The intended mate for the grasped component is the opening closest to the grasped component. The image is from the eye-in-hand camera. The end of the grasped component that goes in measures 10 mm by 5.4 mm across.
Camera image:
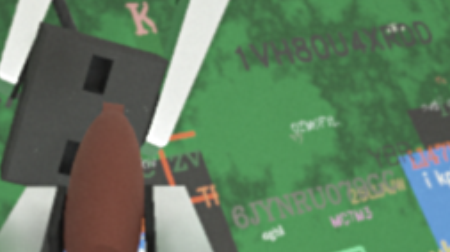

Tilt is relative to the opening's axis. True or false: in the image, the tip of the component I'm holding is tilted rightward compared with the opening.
True

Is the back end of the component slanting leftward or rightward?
It slants leftward.

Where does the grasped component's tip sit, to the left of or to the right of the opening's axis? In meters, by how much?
left, 0.0013 m

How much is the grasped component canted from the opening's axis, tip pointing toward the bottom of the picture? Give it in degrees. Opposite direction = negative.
-9

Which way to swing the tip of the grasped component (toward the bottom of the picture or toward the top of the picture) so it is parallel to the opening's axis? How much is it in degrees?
down, 9°

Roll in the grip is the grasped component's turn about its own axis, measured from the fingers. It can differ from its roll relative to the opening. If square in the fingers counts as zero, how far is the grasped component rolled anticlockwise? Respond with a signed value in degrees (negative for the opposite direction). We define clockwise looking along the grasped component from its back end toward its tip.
-9

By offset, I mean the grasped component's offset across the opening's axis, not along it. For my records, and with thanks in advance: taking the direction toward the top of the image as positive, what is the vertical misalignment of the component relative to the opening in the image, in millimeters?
-6.9 mm

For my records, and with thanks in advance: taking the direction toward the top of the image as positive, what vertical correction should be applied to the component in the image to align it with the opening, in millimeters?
+6.9 mm

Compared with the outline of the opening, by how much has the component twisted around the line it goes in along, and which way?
Anticlockwise, 10°.

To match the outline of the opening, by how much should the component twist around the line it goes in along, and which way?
Clockwise, 10°.

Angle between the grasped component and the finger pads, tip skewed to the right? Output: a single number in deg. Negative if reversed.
0
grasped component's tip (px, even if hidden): (111, 120)
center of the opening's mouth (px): (98, 75)
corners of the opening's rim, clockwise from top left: (92, 54), (114, 60), (103, 95), (82, 89)
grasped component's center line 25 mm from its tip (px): (108, 160)
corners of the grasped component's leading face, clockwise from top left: (104, 102), (123, 105), (118, 137), (99, 134)
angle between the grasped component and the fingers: 0°
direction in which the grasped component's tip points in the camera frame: [0.09, -0.43, 0.90]

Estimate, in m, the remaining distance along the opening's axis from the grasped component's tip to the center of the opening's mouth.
Hard to tell when looking along the axis: roughly 0.0280 to 0.0510 m. A look from the side would settle it.
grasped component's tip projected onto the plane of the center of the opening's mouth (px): (93, 97)
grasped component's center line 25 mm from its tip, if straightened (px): (130, 144)
